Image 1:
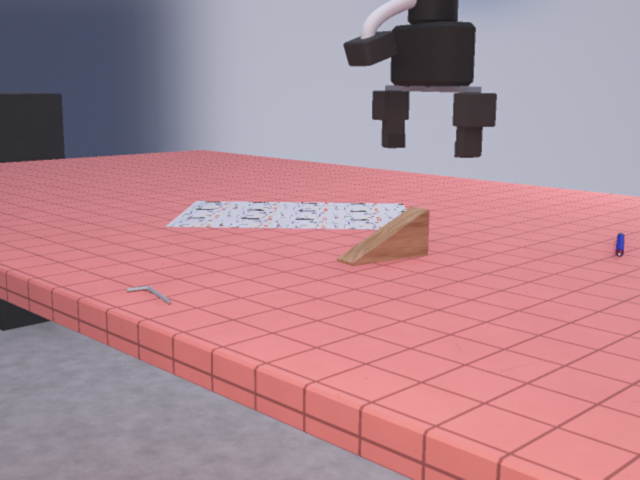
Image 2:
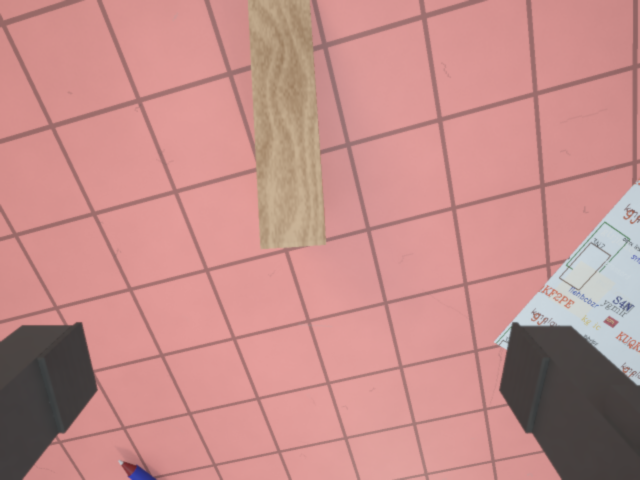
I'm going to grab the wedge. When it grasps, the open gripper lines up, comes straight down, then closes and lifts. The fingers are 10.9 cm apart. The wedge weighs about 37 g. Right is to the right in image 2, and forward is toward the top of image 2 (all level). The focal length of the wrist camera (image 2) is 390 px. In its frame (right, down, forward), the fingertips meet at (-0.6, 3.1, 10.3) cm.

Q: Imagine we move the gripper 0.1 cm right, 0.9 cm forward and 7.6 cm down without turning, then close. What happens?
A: It's held firmly, and lifts cleanly.

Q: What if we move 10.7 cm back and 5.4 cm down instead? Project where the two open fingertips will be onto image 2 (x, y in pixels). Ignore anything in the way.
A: (195, 472) and (419, 472)

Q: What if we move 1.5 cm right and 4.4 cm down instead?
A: (196, 283) and (492, 283)

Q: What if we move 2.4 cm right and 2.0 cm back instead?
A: (189, 416) and (576, 416)
